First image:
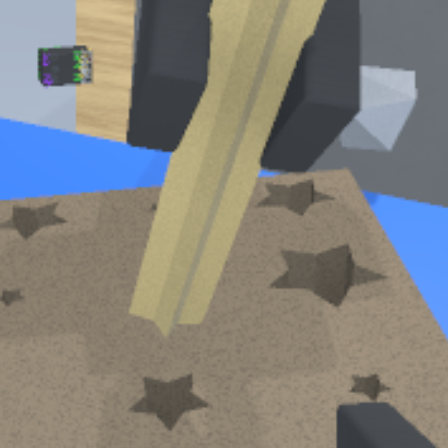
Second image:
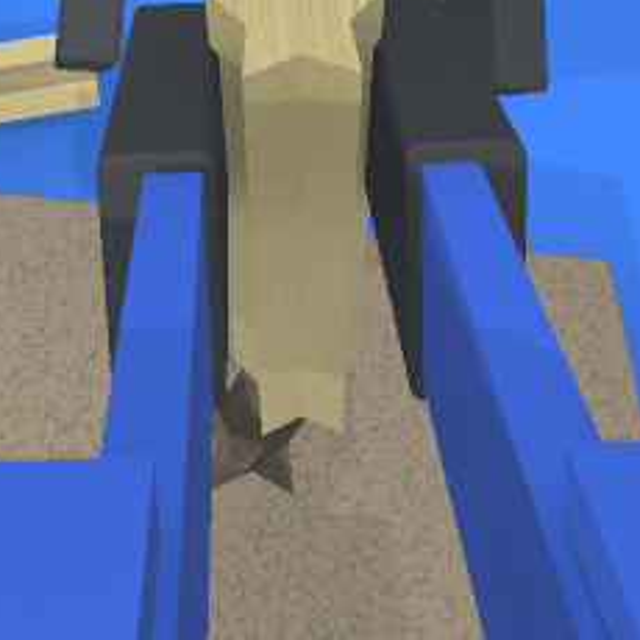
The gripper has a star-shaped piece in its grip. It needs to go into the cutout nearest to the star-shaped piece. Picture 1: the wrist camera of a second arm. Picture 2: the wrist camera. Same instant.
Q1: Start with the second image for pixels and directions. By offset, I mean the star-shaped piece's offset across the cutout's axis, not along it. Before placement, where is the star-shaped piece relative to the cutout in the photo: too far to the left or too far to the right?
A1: It's too far to the left.
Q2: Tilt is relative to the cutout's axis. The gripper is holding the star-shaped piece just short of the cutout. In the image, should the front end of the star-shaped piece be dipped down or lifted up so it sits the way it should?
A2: up
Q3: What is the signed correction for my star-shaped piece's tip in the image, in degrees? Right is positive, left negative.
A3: -17°
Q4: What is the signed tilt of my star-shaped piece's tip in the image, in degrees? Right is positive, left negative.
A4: 17°
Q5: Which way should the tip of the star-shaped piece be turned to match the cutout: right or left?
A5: Left
